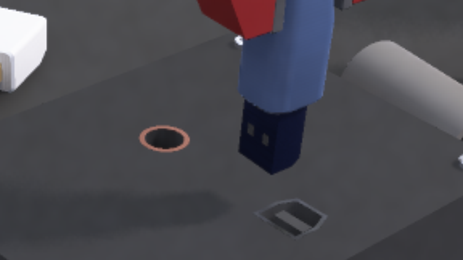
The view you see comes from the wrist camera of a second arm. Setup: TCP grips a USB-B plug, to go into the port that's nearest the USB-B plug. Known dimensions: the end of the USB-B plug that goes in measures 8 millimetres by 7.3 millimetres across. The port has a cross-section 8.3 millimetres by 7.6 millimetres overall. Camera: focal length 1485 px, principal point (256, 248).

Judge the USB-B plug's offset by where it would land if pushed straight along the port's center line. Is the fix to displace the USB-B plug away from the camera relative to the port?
No

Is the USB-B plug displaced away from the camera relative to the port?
Yes

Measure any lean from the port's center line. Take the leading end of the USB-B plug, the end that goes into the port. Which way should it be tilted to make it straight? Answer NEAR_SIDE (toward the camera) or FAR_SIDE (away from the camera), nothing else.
NEAR_SIDE

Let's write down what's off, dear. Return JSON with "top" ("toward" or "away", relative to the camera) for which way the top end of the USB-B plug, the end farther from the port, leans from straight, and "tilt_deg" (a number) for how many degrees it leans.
{"top": "toward", "tilt_deg": 2}

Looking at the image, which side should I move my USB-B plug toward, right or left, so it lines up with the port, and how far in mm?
Right, 5 mm

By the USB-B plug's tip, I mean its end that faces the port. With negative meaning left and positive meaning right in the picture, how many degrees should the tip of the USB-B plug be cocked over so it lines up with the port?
2°

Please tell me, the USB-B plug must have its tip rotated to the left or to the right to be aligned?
To the right.
